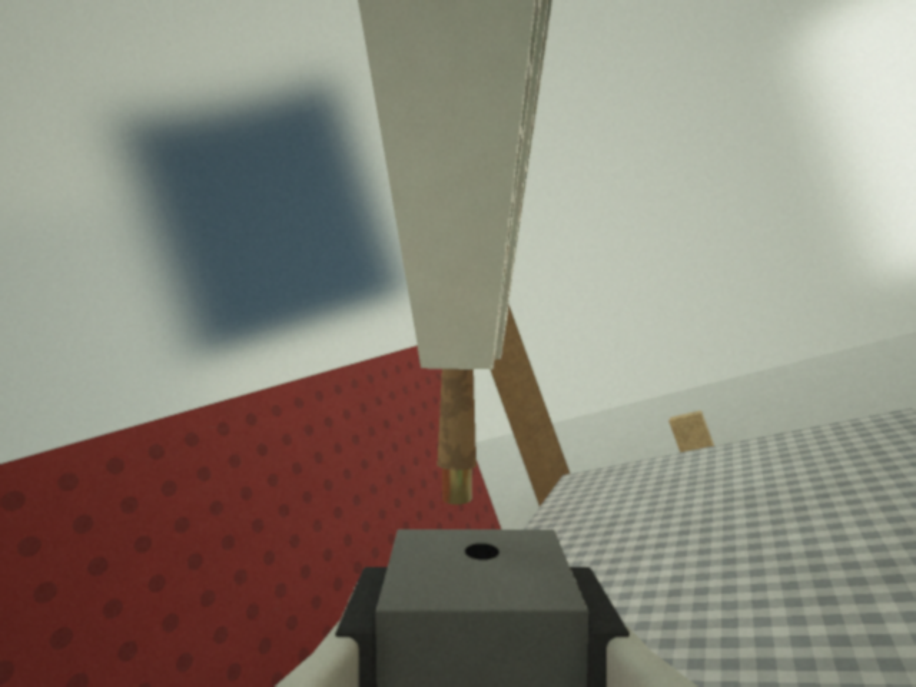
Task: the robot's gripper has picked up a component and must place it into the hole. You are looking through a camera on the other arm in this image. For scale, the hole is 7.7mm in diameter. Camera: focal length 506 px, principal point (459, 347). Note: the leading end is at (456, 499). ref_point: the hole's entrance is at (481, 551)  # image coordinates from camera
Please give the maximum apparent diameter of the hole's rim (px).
35
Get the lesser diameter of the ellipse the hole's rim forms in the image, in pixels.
17
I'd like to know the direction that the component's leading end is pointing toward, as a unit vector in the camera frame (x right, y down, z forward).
[-0.01, 1.00, 0.02]
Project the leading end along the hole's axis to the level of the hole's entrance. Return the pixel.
(456, 539)
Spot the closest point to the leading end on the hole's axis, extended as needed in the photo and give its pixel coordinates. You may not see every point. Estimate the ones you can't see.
(482, 509)
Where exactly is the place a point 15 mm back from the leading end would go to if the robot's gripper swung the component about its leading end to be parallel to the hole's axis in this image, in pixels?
(456, 435)
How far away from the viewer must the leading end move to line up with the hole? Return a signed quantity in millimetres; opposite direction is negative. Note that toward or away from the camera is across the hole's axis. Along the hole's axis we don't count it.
-5.5
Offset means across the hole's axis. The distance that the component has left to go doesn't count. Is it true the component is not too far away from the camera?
No
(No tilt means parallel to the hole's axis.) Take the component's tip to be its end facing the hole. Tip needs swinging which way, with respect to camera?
Away from the camera.
